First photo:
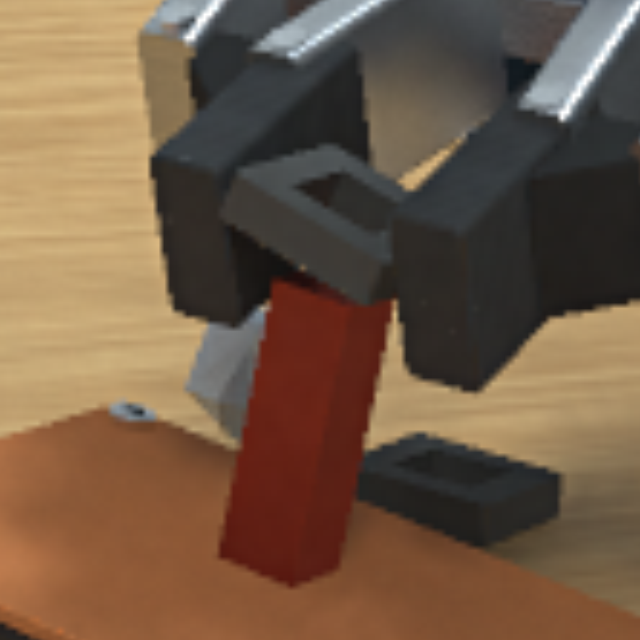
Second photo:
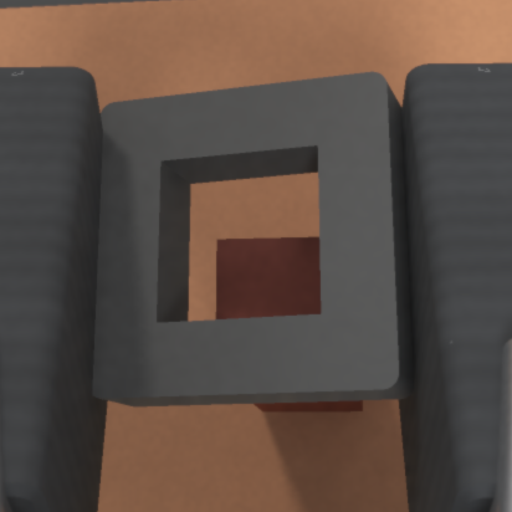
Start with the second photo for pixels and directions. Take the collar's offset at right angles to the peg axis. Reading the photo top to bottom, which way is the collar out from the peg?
Toward the top
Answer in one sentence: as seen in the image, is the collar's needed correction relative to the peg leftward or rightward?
Its needed correction is rightward.
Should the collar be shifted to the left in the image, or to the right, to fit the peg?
It should be shifted to the right.
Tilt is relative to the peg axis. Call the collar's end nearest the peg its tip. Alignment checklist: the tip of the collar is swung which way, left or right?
right
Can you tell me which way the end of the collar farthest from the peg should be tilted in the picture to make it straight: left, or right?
Right
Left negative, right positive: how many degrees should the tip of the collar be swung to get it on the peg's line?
-11°
